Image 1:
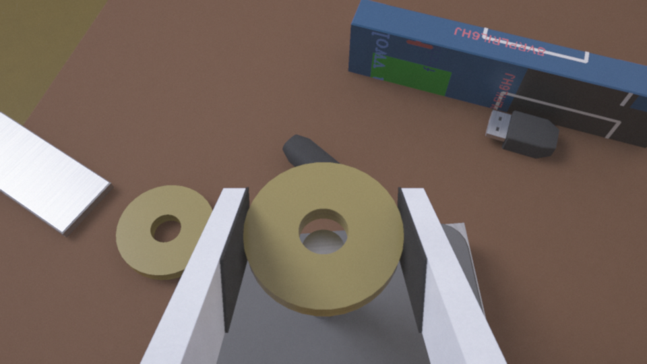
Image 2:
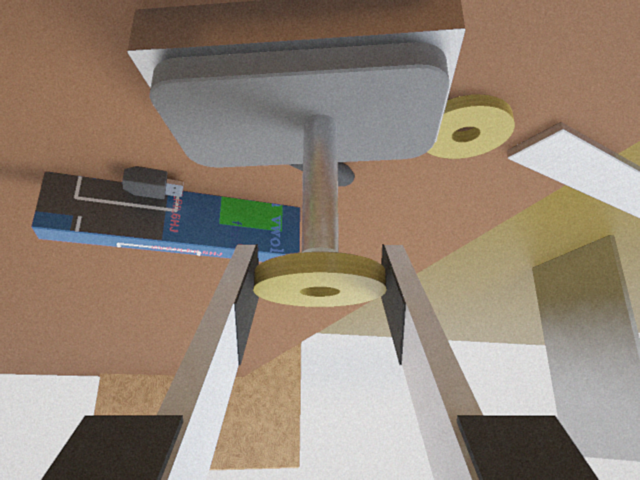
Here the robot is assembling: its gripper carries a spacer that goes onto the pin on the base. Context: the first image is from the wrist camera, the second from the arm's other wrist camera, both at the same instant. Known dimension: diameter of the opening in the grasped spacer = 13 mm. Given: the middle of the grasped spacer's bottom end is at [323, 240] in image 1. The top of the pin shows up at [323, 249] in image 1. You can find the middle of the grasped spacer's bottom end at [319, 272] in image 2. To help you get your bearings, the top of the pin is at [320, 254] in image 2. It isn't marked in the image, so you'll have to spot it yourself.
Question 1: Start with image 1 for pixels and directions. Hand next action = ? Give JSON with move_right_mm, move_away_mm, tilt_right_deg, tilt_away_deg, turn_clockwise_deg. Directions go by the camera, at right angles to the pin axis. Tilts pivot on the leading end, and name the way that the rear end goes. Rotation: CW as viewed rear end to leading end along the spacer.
{"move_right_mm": -0.1, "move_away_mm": 0.0, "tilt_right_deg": 0, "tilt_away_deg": 0, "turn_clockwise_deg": 0}
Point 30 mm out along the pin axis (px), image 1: [323, 200]
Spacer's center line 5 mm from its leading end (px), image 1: [323, 232]
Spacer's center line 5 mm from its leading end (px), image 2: [320, 288]
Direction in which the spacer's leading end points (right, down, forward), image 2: [0.00, -0.93, 0.36]
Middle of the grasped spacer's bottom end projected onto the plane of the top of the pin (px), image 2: [319, 254]
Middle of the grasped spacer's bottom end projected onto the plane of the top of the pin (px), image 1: [323, 249]

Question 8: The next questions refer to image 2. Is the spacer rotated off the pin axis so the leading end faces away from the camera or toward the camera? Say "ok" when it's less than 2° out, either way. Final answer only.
ok
